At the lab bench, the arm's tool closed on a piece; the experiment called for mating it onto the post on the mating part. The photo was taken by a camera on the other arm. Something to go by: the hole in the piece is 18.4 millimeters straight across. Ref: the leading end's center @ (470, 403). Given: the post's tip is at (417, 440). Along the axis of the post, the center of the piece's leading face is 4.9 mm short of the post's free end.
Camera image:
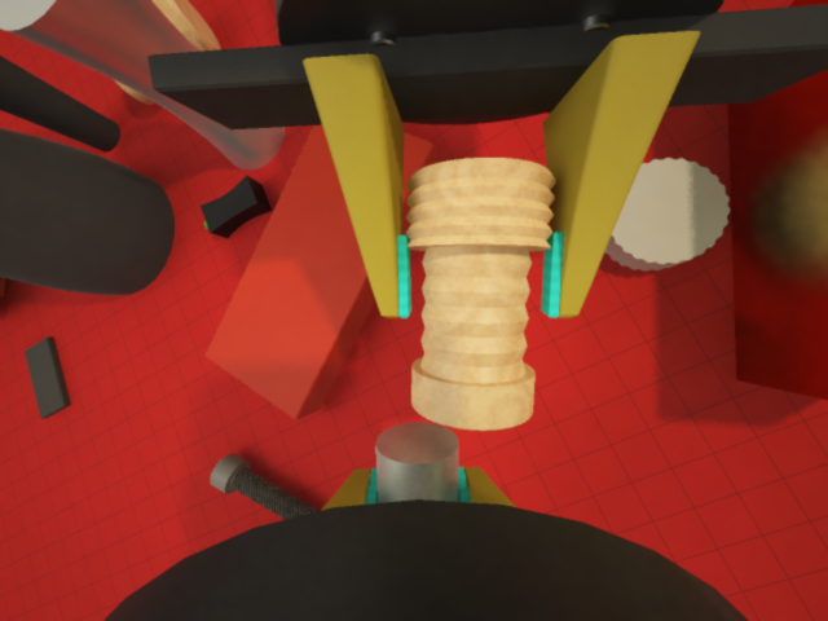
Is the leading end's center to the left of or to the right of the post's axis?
right
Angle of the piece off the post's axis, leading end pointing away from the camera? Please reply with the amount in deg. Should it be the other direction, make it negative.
-1
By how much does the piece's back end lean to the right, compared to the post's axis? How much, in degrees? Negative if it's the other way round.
2
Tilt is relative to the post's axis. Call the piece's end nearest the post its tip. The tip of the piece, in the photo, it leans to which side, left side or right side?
left
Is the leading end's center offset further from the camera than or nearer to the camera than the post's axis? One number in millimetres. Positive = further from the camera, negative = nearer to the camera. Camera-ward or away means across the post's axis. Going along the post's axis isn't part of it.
8
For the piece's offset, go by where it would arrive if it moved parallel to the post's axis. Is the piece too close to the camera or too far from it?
Too far
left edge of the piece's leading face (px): (411, 401)
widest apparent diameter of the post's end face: 83 px
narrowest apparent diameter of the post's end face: 42 px
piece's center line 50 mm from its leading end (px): (478, 181)
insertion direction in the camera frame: [0.02, 0.99, 0.13]
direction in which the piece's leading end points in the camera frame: [-0.01, 0.99, 0.12]
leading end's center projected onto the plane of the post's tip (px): (470, 423)
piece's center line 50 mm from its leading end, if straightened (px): (471, 180)
